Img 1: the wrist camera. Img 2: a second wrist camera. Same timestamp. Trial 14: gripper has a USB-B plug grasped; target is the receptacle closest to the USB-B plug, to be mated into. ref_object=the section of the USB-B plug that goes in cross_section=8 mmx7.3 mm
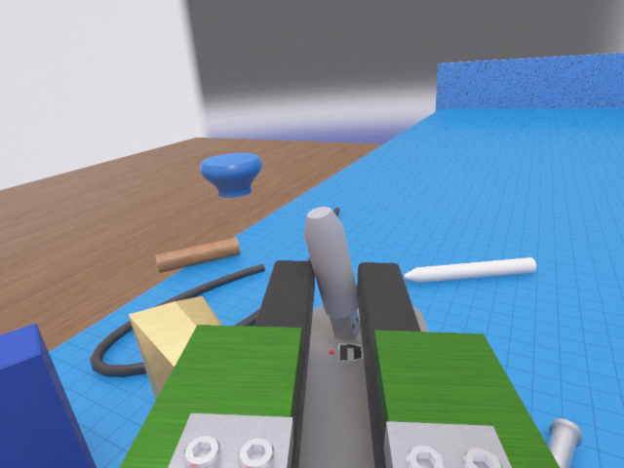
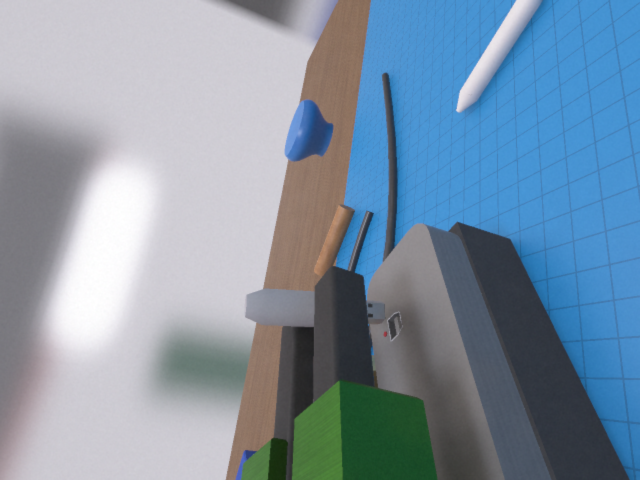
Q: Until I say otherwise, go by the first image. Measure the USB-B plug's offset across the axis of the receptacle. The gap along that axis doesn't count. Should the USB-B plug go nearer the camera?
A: Yes
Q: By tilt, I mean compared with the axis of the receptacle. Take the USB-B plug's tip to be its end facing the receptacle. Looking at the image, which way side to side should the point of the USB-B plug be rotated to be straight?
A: Left
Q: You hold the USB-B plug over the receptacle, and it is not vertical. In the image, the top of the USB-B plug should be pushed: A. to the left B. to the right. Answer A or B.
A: B
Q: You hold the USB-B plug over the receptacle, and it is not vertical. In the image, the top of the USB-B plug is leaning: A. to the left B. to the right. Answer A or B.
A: A
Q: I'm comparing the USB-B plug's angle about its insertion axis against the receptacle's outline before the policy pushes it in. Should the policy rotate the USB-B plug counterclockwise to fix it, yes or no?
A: Yes.
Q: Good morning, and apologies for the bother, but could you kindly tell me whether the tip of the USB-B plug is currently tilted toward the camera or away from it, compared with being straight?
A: Away
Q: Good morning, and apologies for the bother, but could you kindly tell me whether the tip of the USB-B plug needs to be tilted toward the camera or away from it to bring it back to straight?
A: Toward
